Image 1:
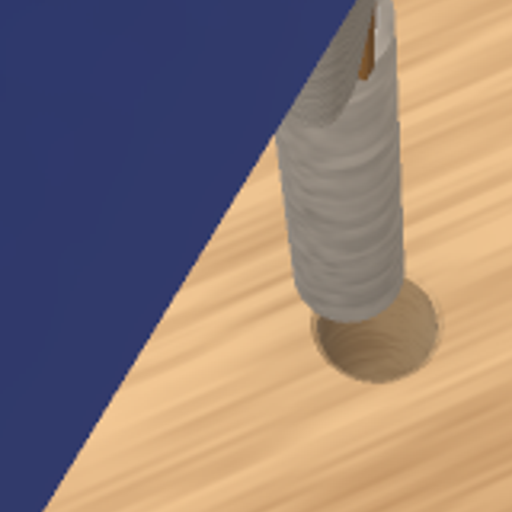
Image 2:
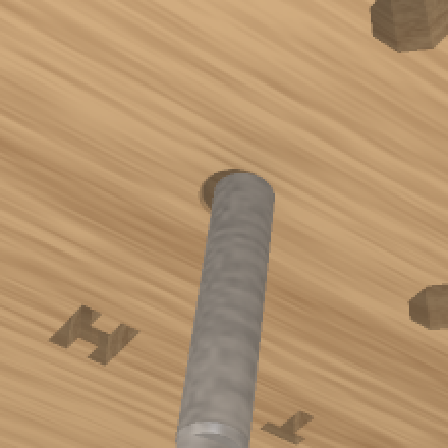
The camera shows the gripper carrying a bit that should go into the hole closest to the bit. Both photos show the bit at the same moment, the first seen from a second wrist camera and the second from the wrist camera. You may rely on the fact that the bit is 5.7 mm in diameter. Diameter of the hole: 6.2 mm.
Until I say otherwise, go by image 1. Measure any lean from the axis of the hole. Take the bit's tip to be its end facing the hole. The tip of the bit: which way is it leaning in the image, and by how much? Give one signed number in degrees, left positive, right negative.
-1.9°
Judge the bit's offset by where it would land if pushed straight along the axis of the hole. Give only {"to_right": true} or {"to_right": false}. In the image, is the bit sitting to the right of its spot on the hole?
{"to_right": false}
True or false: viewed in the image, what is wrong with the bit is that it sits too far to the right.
False
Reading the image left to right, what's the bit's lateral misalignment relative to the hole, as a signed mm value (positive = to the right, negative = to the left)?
-1 mm
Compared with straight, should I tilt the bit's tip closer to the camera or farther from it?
Closer to the camera.
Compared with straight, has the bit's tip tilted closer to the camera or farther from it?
Farther from the camera.
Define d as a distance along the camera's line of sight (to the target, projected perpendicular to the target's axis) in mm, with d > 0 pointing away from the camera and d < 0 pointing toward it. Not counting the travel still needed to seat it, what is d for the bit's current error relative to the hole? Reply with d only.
2
